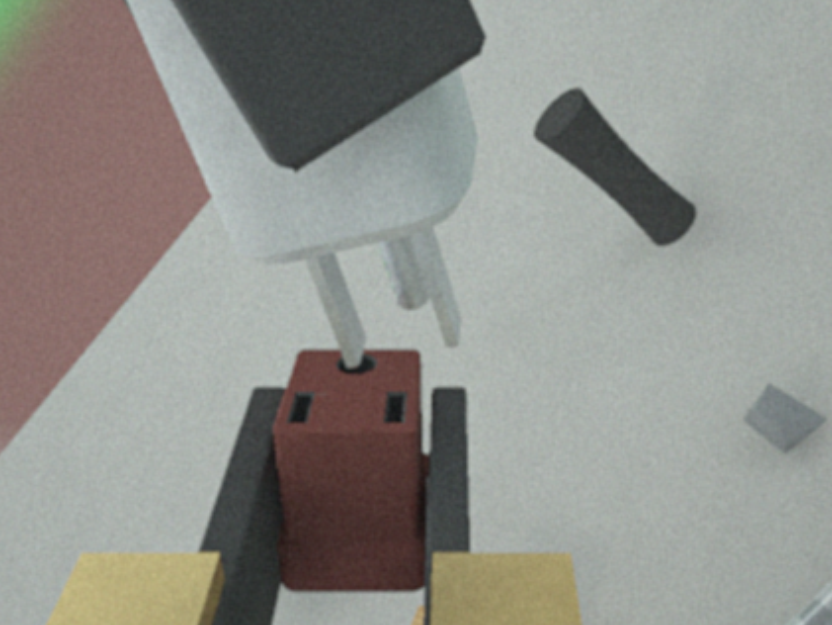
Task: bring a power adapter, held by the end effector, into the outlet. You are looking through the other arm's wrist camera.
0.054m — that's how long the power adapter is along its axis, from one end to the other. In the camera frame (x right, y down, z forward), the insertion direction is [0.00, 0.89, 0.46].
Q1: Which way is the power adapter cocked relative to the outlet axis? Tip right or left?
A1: right
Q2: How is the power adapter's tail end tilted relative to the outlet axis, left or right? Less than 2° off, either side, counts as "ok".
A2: left
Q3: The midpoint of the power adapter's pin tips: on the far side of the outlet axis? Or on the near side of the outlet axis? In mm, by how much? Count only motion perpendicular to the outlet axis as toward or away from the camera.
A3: near side, 4.2 mm
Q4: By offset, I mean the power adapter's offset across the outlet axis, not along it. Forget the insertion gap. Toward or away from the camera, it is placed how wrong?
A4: Too much toward the camera
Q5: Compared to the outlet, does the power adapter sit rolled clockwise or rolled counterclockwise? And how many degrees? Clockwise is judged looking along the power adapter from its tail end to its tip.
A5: clockwise, 4°
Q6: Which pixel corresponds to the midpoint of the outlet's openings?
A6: (352, 385)
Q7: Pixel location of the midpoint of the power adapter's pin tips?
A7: (410, 324)
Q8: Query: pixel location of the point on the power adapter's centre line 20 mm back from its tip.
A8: (362, 183)
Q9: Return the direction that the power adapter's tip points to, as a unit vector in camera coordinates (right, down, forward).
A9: [0.27, 0.86, 0.44]
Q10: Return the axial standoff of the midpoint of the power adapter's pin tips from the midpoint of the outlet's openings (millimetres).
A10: 11.6 mm
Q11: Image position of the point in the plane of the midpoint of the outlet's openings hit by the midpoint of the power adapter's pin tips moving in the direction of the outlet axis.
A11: (412, 399)
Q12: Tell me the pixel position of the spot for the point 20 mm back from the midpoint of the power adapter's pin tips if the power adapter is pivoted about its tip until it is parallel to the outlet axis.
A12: (407, 177)
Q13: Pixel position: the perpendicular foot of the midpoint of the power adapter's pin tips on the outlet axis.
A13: (347, 312)
